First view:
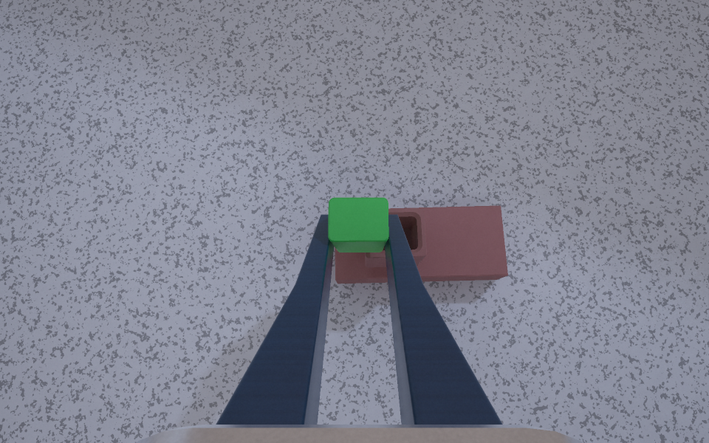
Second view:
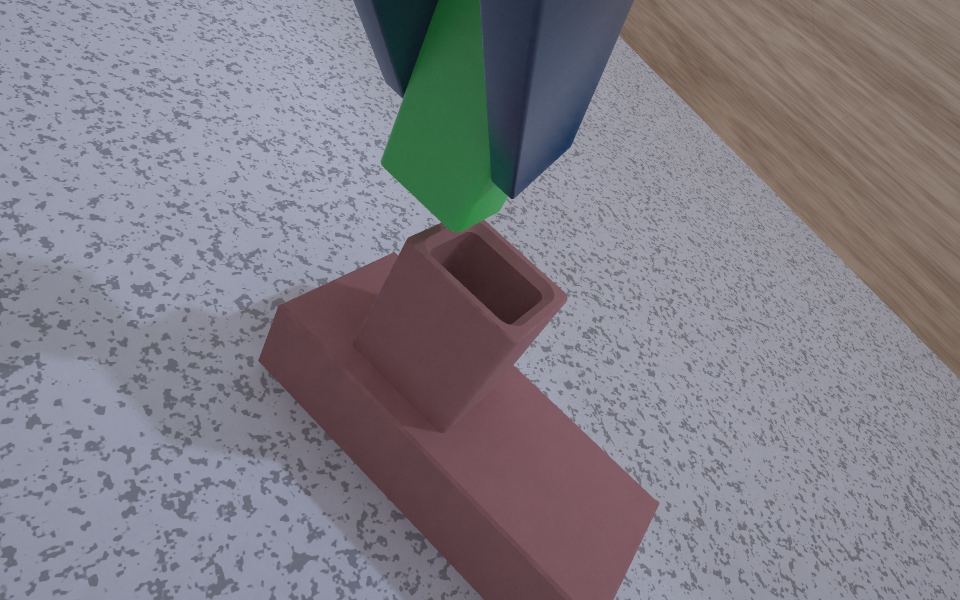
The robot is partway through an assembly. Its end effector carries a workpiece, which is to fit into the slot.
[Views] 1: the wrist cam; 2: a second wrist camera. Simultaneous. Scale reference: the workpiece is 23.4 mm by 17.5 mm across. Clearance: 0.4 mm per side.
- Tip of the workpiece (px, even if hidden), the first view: [359, 235]
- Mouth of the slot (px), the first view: [395, 232]
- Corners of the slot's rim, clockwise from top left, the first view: [371, 216], [416, 215], [418, 248], [372, 250]
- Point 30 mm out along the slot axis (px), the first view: [399, 218]
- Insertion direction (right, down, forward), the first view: [0.01, 0.24, 0.97]
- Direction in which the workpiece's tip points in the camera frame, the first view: [0.01, 0.15, 0.99]
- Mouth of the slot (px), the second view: [492, 269]
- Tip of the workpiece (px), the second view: [441, 187]
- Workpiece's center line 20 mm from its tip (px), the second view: [478, 109]
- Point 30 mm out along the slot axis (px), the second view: [564, 162]
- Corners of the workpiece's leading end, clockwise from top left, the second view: [378, 163], [430, 145], [500, 209], [453, 234]
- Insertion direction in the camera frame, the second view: [-0.45, 0.64, 0.62]
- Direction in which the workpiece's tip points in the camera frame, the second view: [-0.40, 0.61, 0.68]
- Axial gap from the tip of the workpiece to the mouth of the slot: 9.1 mm
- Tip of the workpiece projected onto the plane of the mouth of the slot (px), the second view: [424, 218]
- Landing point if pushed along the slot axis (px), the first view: [360, 239]

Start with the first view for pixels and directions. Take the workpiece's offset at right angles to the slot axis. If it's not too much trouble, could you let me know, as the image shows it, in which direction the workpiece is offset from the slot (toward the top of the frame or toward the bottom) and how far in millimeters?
Toward the bottom of the frame, 3.5 mm

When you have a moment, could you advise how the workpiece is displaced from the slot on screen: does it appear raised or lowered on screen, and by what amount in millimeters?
Lowered, 3.5 mm

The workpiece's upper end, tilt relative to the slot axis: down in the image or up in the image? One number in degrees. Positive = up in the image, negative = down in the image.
-5

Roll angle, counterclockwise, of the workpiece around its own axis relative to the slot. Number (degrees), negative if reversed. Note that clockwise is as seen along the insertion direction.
-1

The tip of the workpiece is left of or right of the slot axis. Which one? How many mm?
Left, 18.6 mm

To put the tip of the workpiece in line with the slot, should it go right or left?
Right
